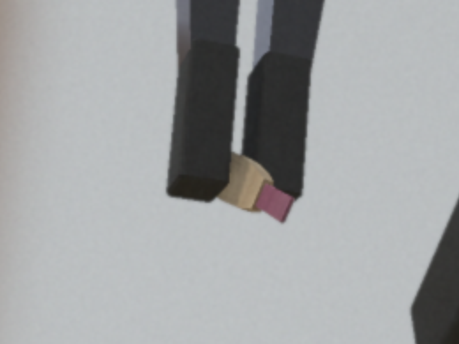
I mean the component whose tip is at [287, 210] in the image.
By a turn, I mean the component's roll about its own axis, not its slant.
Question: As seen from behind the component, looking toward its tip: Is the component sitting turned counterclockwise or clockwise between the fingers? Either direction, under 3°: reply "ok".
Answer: Counterclockwise
